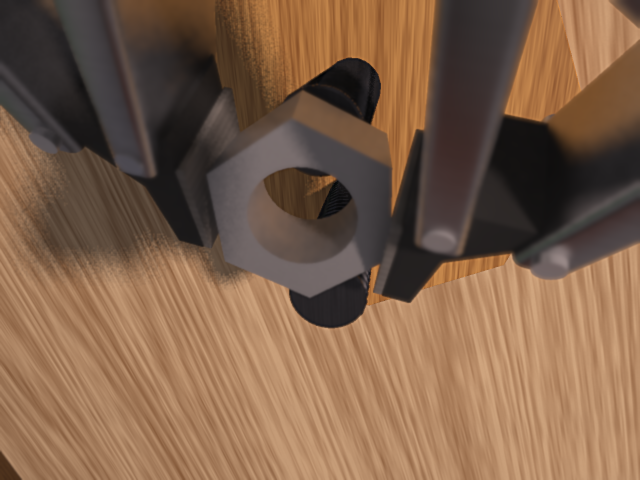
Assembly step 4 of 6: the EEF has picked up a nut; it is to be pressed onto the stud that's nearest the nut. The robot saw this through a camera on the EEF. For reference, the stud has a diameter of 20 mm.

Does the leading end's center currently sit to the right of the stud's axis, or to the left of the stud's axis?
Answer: left

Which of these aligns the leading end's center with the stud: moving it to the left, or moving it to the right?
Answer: right

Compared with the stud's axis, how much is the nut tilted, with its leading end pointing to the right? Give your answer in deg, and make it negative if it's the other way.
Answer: -5

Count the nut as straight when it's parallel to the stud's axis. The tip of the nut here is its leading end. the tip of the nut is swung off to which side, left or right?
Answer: left

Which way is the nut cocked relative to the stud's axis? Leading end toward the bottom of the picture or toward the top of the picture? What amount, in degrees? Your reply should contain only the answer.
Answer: 7° up

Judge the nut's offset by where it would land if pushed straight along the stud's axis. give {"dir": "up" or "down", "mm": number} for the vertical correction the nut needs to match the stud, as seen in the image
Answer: {"dir": "up", "mm": 9}

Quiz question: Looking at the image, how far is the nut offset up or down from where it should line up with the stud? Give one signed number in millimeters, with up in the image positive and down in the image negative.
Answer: -9 mm

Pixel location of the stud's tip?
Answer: [318, 133]

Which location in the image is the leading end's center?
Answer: [310, 178]

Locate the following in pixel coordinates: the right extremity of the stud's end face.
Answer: [361, 135]

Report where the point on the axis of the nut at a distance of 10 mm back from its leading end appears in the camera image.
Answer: [305, 200]

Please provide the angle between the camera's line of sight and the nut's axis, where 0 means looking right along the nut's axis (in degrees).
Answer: 26

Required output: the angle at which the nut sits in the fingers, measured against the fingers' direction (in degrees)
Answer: 63

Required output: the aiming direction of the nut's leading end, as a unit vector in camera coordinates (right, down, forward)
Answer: [0.08, -0.53, 0.84]

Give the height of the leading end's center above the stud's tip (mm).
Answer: 3

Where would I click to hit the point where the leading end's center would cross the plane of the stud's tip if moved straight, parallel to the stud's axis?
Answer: [312, 174]

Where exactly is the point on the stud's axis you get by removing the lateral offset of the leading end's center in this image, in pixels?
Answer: [316, 136]
